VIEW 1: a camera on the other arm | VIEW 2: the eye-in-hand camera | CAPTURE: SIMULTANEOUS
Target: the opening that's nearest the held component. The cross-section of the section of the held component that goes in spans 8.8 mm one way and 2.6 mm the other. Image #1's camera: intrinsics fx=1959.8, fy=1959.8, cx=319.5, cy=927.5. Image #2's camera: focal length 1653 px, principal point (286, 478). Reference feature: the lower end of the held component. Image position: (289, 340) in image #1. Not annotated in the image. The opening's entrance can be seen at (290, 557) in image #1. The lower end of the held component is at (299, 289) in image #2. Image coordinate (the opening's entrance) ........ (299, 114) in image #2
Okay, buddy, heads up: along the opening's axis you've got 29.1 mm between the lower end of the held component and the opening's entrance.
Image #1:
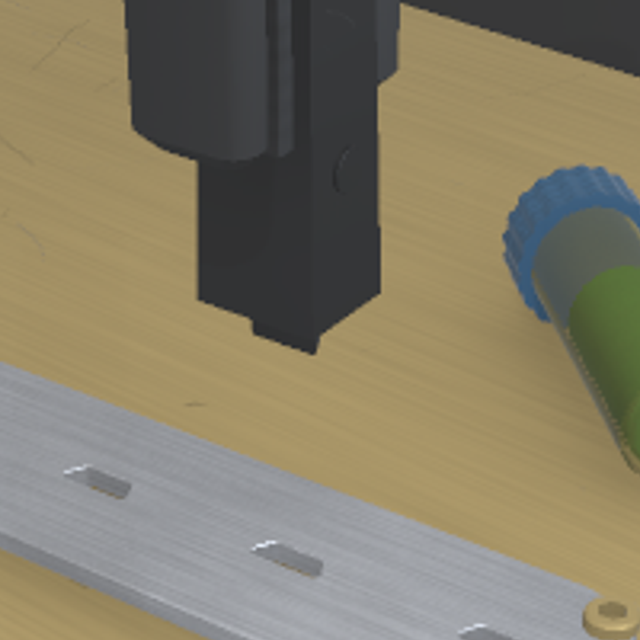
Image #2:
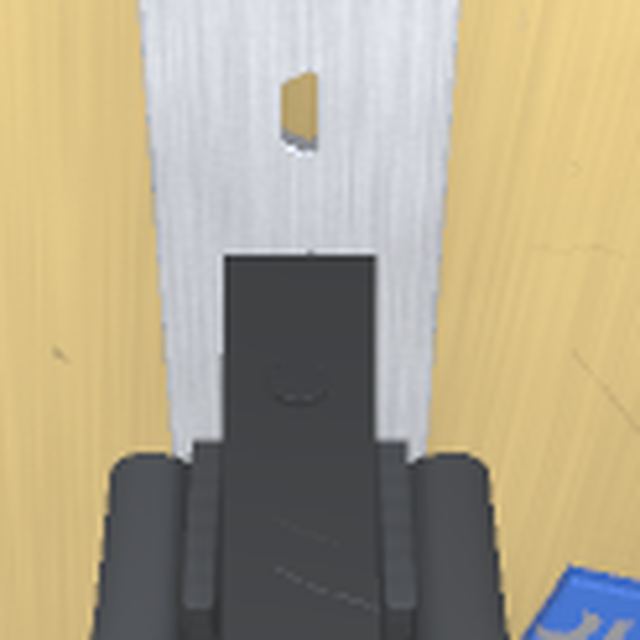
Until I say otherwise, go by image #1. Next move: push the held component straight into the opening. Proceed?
Yes. It's lined up and straight, so guide it straight in.
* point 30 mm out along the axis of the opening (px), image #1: (289, 332)
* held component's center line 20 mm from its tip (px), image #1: (288, 165)
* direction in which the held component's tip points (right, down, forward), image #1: [-0.01, 0.71, 0.71]
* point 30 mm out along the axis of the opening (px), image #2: (299, 295)
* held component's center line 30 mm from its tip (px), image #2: (299, 527)
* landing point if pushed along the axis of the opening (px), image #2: (299, 114)
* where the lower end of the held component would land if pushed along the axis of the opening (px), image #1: (290, 557)
